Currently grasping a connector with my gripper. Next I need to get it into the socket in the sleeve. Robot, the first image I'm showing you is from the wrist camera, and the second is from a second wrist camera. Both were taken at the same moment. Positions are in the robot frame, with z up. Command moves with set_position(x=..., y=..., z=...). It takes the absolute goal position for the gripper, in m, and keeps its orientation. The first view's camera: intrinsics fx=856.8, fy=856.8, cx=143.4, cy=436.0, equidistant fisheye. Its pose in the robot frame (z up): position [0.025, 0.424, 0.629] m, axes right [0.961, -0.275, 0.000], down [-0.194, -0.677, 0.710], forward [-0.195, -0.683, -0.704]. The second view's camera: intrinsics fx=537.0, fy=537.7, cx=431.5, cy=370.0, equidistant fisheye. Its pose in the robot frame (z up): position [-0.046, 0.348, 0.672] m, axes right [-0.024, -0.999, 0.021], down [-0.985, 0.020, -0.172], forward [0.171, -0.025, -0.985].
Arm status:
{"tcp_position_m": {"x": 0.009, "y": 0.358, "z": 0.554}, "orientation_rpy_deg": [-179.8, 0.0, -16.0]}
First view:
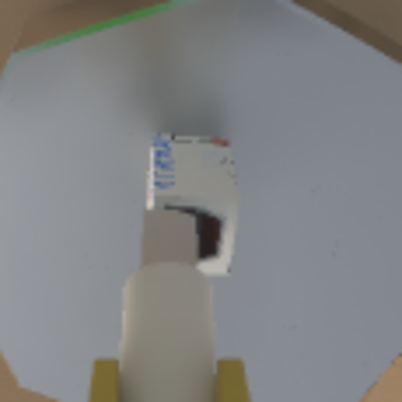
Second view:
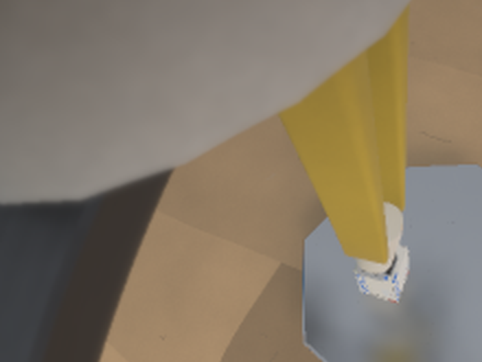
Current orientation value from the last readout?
[-179.8, 0.0, -16.0]
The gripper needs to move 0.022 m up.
set_position(x=0.009, y=0.358, z=0.576)
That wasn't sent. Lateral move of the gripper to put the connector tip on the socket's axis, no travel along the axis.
set_position(x=0.012, y=0.356, z=0.554)
